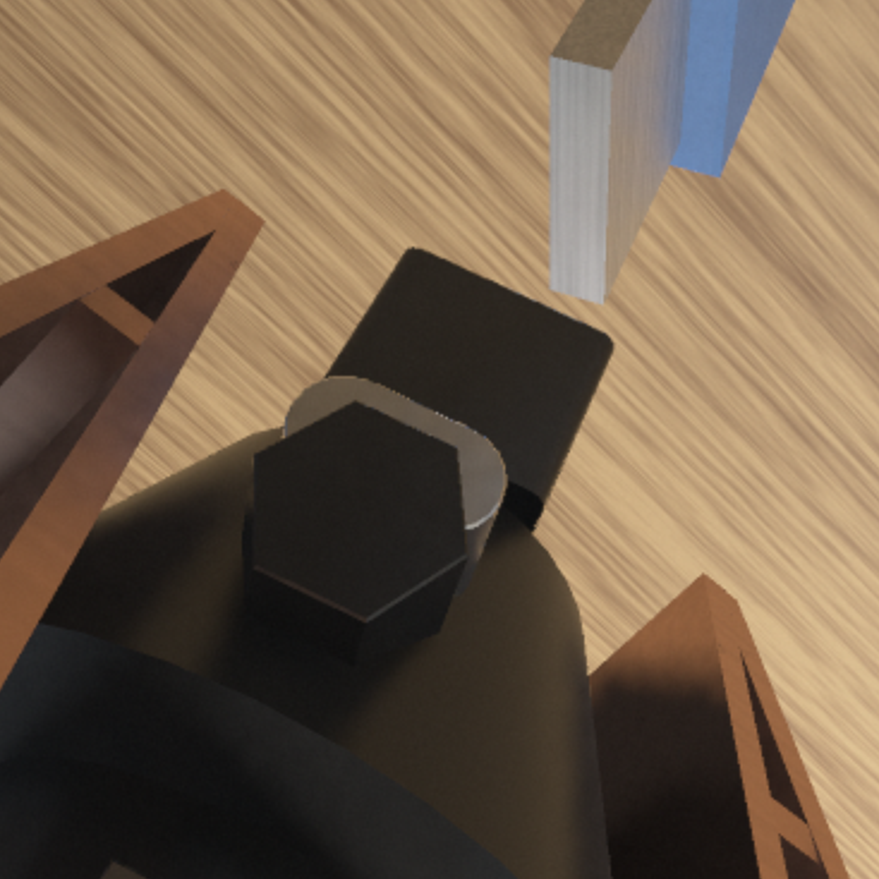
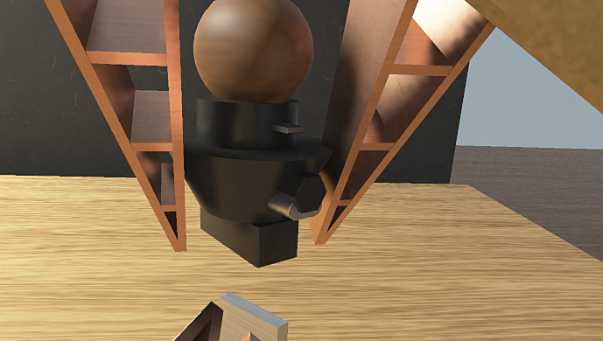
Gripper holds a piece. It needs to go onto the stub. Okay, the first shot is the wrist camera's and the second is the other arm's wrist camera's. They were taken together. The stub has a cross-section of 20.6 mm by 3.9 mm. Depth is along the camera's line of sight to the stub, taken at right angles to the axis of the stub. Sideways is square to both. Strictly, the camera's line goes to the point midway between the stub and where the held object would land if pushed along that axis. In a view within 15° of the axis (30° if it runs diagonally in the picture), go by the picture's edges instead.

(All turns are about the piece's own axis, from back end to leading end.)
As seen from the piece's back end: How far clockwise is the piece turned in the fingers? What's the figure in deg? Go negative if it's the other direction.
-24

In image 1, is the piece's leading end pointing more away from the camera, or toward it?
away
